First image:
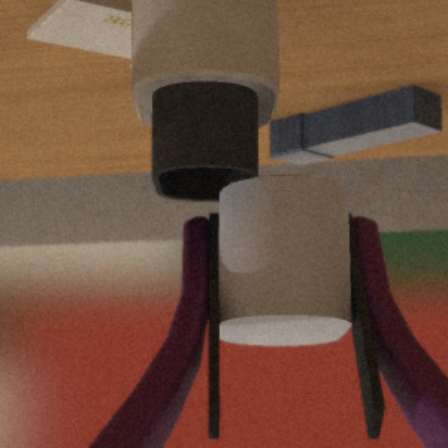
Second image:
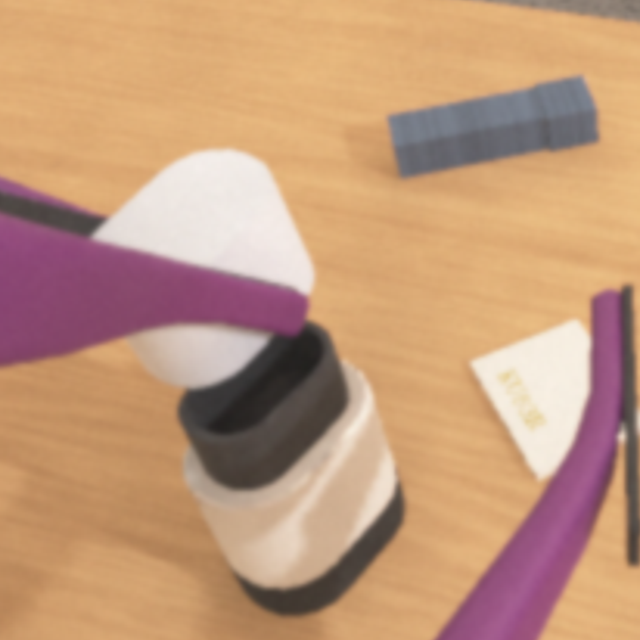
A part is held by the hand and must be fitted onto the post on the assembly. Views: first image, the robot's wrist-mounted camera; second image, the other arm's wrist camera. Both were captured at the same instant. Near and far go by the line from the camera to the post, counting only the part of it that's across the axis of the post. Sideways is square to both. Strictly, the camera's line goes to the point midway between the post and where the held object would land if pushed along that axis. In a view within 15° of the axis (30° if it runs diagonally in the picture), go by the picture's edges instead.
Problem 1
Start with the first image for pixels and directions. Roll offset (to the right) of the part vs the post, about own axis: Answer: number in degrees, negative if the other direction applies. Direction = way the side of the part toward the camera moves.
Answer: 0
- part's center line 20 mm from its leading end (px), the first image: (282, 327)
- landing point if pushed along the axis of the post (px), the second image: (232, 319)
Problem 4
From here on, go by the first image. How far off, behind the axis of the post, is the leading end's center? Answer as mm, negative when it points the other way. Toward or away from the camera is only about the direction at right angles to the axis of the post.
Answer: 7.4
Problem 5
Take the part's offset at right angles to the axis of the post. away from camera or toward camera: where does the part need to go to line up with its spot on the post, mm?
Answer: toward camera, 7.4 mm
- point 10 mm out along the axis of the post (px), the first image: (205, 249)
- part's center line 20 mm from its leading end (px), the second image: (180, 225)
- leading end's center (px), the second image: (229, 311)
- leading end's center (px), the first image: (280, 204)
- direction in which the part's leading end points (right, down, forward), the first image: [0.01, -0.97, 0.22]
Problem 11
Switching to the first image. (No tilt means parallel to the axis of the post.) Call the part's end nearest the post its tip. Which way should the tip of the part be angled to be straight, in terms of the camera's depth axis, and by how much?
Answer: Toward the camera, 6°
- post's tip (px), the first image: (205, 184)
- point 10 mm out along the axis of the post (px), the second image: (238, 331)
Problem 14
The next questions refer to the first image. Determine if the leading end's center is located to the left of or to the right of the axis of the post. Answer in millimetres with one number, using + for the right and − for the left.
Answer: 11.9
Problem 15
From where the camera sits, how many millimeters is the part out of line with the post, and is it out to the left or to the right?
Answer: 11.9 mm, to the right
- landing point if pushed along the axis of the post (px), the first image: (280, 194)
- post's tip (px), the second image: (257, 376)
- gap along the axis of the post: 1.7 mm
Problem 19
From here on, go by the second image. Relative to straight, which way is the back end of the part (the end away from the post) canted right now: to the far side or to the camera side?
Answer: Camera side
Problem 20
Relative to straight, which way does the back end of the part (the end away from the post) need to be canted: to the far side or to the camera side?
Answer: Far side
